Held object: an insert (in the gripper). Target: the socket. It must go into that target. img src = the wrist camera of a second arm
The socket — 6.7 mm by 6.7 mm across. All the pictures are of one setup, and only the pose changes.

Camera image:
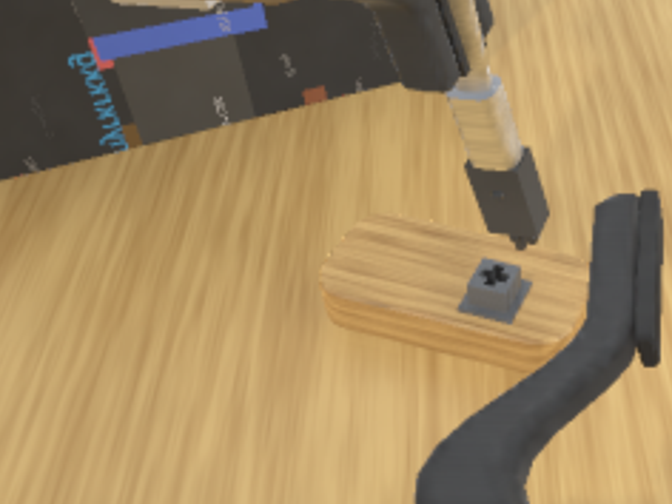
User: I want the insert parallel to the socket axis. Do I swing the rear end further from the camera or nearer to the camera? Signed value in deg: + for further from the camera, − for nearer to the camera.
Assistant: +2.3
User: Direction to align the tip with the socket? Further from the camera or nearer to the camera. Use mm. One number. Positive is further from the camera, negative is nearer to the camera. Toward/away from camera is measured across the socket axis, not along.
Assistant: +9.1

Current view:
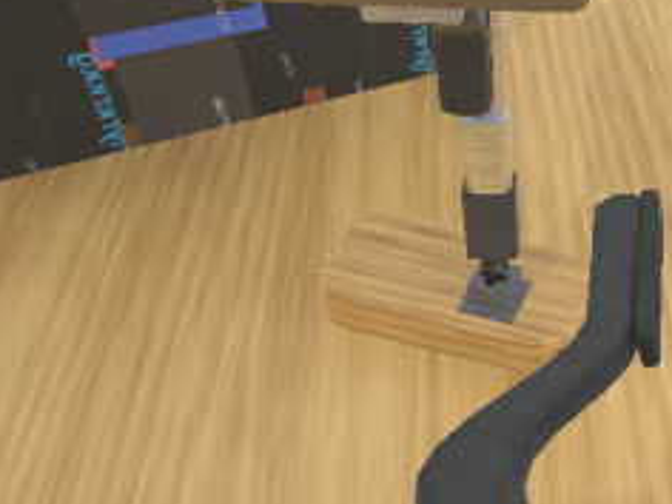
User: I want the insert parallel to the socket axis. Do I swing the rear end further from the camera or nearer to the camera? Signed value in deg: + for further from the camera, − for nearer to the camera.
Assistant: -2.3
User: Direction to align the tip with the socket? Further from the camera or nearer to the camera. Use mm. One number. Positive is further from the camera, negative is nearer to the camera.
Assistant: -1.1

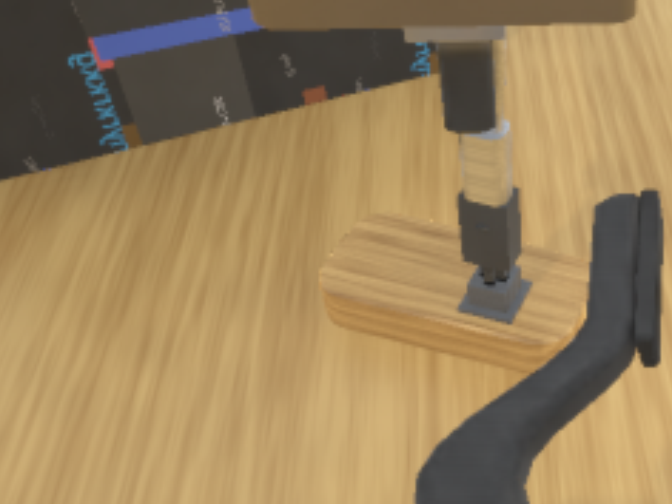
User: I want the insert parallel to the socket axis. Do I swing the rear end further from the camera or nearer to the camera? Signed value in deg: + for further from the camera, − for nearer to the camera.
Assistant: -0.3
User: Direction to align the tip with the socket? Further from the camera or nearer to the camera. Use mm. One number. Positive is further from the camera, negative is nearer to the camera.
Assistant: +0.3

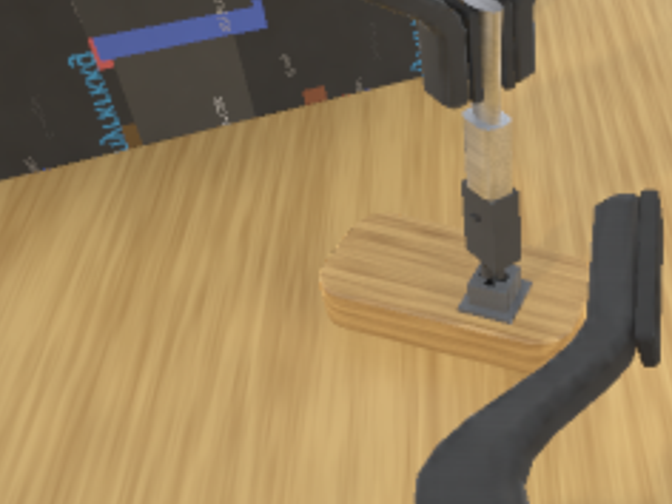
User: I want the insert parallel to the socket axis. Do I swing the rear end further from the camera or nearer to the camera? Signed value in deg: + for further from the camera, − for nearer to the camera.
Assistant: -4.9
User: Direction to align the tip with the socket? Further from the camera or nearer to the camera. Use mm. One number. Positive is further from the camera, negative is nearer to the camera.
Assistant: -0.1

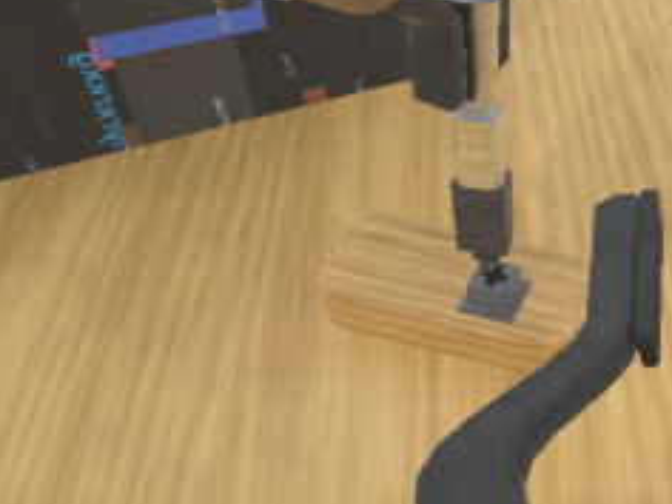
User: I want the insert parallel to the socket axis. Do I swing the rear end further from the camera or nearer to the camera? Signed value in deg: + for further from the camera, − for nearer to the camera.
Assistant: 0.0
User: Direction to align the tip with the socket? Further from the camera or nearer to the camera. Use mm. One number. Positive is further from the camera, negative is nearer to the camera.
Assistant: -0.7

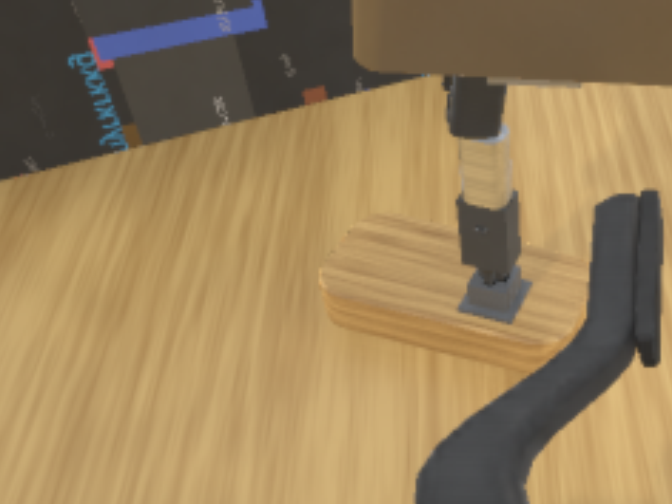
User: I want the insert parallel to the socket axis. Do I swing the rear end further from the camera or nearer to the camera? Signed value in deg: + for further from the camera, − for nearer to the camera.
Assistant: 0.0
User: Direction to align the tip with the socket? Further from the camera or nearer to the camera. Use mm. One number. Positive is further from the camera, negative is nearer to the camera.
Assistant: +0.1

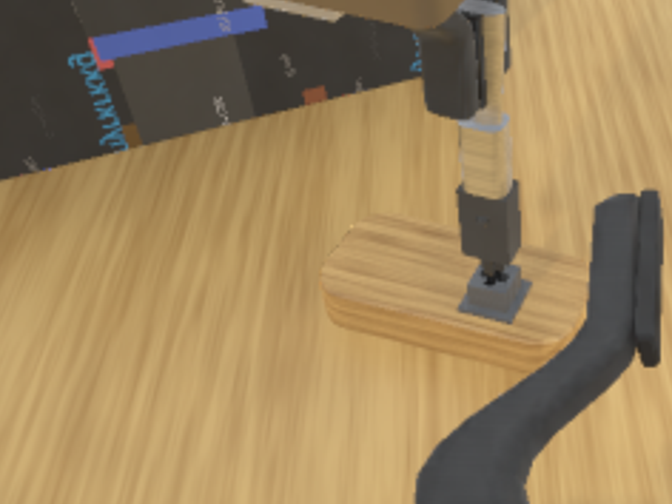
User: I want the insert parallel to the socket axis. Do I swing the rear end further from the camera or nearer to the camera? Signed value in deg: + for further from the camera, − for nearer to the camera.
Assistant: 0.0
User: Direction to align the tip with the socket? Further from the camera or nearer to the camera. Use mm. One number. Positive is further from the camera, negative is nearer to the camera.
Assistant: 0.0

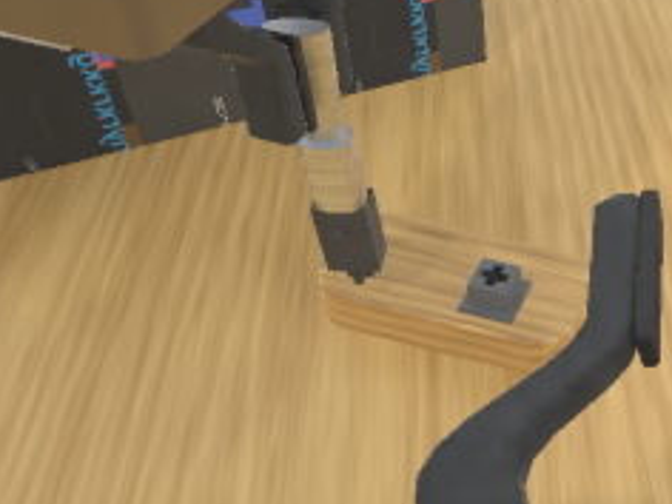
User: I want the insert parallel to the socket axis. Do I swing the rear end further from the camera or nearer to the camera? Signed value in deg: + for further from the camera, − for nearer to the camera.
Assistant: +3.7
